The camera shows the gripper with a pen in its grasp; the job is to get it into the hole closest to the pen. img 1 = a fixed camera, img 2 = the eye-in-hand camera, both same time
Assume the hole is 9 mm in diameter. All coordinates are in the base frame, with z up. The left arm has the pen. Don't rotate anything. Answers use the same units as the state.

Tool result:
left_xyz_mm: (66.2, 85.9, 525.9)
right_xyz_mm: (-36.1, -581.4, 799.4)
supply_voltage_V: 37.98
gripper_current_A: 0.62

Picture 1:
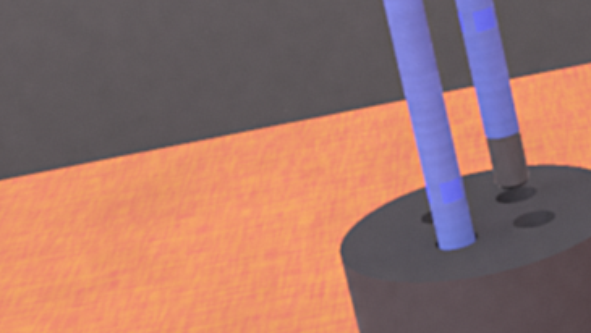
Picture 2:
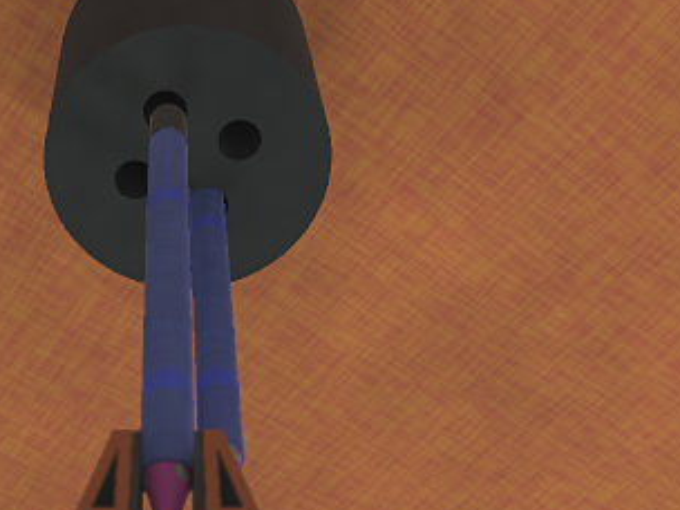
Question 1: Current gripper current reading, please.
0.62 A
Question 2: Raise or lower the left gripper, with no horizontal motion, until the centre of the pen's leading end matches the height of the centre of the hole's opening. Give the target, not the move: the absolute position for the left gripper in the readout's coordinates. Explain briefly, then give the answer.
Now at (66.2, 85.9, 525.9)
Move by (0.0, 0.0, -2.7)
x: 66.2 + 0.0 = 66.2
y: 85.9 + 0.0 = 85.9
z: 525.9 - 2.7 = 523.2
Answer: (66.2, 85.9, 523.2)
